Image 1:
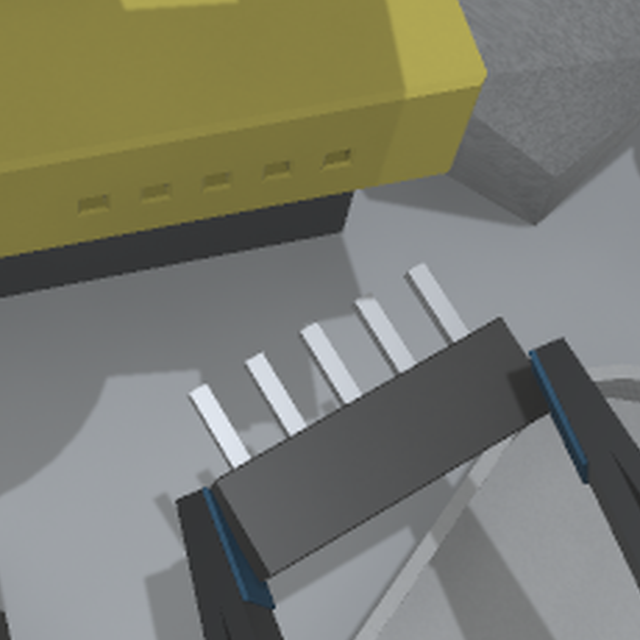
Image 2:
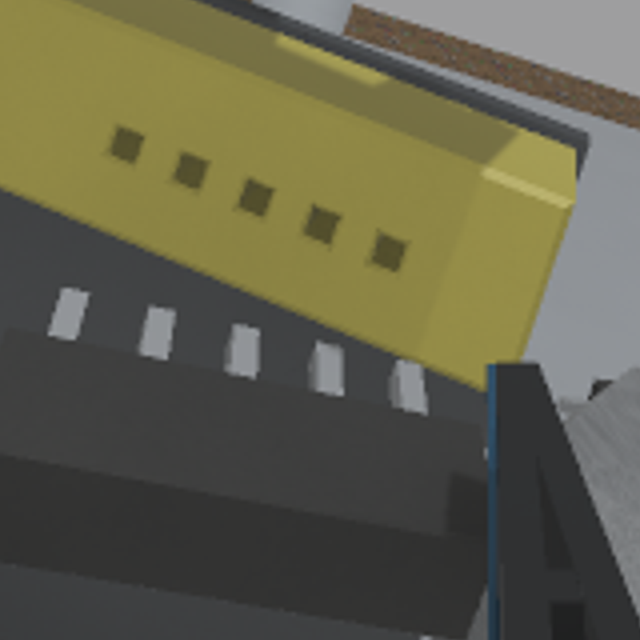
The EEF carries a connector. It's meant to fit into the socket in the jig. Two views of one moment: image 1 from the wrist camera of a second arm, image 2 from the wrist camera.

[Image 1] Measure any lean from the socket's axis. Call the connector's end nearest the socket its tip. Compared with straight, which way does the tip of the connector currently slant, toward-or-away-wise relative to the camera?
Toward the camera

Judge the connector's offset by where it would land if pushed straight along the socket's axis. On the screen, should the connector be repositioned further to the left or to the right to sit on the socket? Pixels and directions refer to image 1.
It should be repositioned further to the left.

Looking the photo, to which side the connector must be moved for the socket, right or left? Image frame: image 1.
Left

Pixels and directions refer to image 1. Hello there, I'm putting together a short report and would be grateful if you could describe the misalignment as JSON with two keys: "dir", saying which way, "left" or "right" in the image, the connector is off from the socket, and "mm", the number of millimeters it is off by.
{"dir": "right", "mm": 5.5}

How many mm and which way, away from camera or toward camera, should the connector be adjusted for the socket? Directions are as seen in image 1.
6.7 mm toward the camera.

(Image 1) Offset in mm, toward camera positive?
-6.7 mm

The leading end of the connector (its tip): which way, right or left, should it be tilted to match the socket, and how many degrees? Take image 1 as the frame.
Right, 15°

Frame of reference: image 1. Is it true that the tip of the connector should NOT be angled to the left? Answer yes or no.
yes

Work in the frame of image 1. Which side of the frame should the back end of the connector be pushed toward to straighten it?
Left
